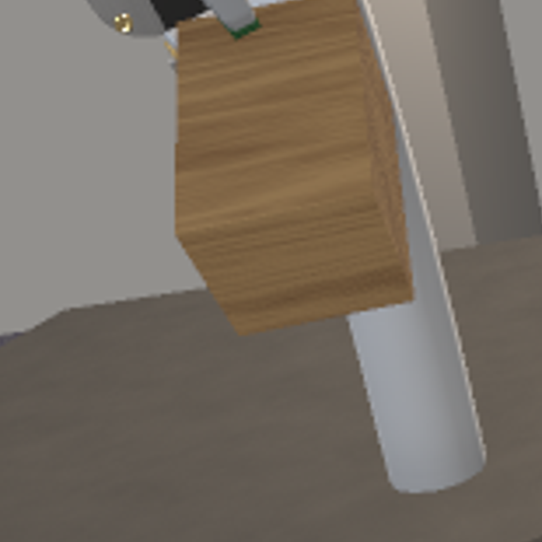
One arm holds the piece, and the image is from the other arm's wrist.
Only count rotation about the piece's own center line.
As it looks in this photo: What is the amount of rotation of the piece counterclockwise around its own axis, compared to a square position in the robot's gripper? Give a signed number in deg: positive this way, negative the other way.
-5
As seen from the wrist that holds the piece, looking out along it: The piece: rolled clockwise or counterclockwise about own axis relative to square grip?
Counterclockwise
